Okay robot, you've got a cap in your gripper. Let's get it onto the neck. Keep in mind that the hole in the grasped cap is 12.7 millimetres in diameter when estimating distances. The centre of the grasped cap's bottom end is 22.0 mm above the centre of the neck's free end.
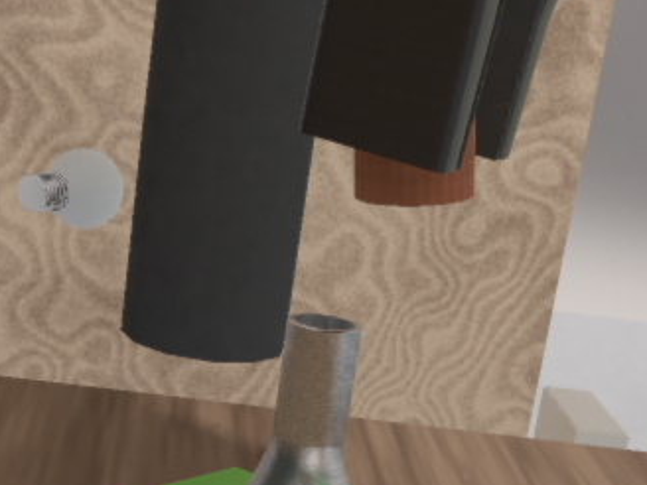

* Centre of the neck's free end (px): [325, 322]
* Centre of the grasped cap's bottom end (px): [414, 195]
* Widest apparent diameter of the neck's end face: 76 px
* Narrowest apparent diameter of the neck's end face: 16 px
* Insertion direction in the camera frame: [-0.13, 0.92, 0.36]
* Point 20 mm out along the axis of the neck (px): [344, 195]
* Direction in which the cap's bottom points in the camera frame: [0.03, 0.92, 0.39]
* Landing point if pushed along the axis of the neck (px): [390, 336]

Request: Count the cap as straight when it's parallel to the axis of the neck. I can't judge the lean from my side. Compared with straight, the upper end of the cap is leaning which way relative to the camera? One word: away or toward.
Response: toward

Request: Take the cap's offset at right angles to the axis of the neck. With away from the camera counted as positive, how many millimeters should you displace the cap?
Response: 3.3 mm
